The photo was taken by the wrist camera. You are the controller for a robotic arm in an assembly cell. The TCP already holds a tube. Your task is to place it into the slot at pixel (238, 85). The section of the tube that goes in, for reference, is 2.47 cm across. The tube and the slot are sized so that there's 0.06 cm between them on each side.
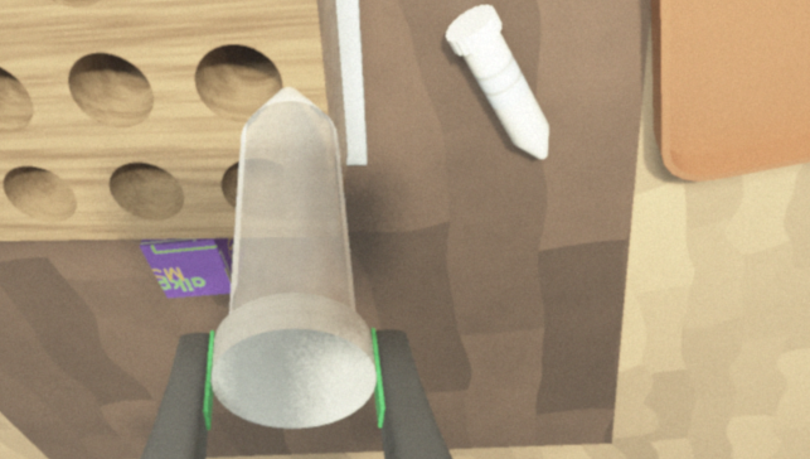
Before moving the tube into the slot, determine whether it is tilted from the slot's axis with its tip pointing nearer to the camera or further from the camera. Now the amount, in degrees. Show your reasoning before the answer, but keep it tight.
Tip at (288, 97)
50 mm back along its center line: (290, 214)
If it were straight, that would be at (264, 221)
The difference has a component of 11.9 px nearer to the camera
At about 3.22 px/mm, that's 11.9 / 3.22 = 3.7 mm
Its rear end leans asin(3.7 / 50) = 4° that way, so its tip points further from the camera
Answer: further, 4°
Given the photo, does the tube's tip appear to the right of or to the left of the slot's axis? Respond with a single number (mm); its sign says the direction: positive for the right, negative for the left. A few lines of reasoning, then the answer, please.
Tip at (288, 97), slot at (238, 85)
Gap along the axis ≈ 8.8 mm
Pushed straight in, it lands at (292, 79)
Its miss has a component of 50.5 px to the right
Scale that way ≈ 3.52 px/mm
Offset = 50.5 / 3.52 = 14.3 mm
Answer: 14.3
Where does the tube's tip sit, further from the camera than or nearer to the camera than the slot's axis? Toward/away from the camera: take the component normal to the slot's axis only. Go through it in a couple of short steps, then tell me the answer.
Tip at (288, 97), slot at (238, 85)
Gap along the axis ≈ 8.8 mm
Pushed straight in, it lands at (292, 79)
Its miss has a component of 19.3 px nearer to the camera
Scale that way ≈ 3.03 px/mm
Offset = 19.3 / 3.03 = 6.4 mm
Answer: nearer
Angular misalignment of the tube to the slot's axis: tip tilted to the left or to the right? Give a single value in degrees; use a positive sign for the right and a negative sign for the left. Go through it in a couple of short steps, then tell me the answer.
Tip at (288, 97)
50 mm back along its center line: (290, 214)
If it were straight, that would be at (264, 221)
The difference has a component of 23.5 px to the right
At about 4.4 px/mm, that's 23.5 / 4.4 = 5.3 mm
Its rear end leans asin(5.3 / 50) = 6° that way, so its tip points to the left
Answer: -6
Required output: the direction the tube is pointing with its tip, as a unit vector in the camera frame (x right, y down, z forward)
[0.00, -0.72, 0.70]
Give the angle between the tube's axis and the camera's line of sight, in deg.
31°
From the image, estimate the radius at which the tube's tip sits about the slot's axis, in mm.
15.7 mm
